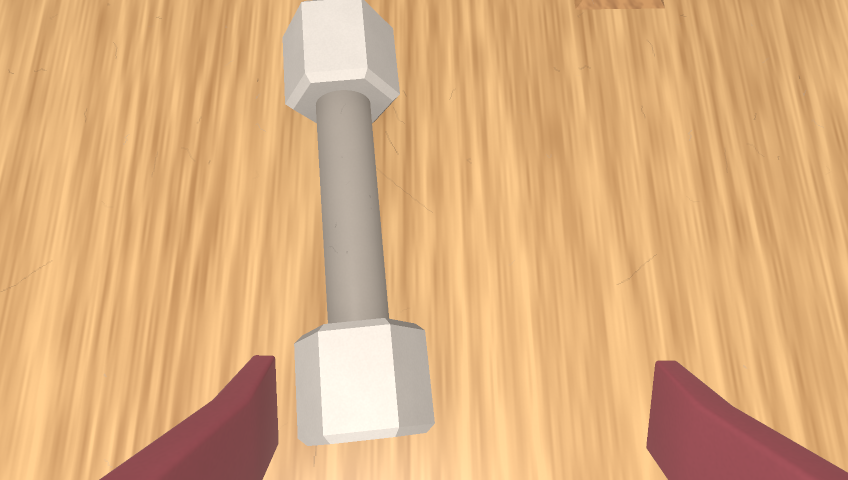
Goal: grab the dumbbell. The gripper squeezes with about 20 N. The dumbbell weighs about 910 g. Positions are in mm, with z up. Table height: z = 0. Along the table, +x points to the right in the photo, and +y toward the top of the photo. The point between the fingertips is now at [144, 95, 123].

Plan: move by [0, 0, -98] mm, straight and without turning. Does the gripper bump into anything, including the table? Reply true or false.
true

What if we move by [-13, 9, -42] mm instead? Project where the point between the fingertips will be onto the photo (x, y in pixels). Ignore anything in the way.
[405, 377]

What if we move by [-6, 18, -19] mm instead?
[433, 331]

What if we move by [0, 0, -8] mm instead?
[461, 403]

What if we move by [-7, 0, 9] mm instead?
[432, 401]

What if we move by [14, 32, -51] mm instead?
[494, 304]
